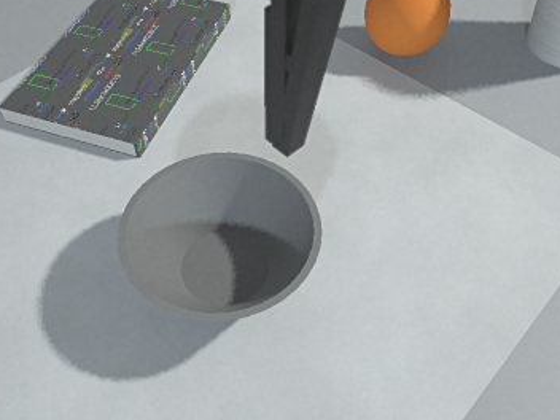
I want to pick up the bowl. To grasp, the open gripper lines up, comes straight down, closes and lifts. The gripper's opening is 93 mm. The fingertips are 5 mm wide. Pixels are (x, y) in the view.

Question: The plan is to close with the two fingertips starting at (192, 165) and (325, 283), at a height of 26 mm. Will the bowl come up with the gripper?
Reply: Yes.
